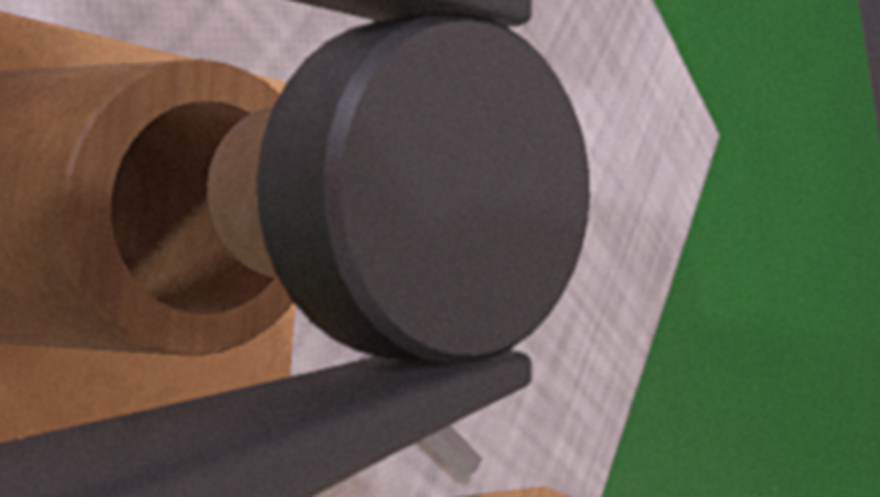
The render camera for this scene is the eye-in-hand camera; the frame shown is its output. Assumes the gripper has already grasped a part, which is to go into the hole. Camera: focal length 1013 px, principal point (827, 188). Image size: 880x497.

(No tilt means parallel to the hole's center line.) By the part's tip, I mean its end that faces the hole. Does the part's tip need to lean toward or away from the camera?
It needs to lean toward the camera.
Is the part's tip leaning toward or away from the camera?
It's leaning away from the camera.
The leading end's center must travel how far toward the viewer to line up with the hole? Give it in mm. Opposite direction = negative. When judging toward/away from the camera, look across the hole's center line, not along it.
-3.1
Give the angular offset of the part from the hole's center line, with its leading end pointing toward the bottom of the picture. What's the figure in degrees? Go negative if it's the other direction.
0
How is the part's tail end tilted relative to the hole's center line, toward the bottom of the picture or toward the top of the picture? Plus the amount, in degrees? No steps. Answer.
0 degrees
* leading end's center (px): (293, 191)
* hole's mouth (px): (214, 207)
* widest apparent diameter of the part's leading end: 173 px
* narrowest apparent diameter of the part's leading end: 157 px
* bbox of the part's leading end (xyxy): [207, 104, 365, 277]
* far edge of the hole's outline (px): (299, 206)
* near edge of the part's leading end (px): (207, 190)
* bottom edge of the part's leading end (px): (293, 277)
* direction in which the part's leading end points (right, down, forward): [-0.90, 0.01, 0.44]
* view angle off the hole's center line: 41 degrees
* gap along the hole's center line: 15.5 mm
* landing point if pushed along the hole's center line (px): (192, 191)
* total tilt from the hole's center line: 8 degrees
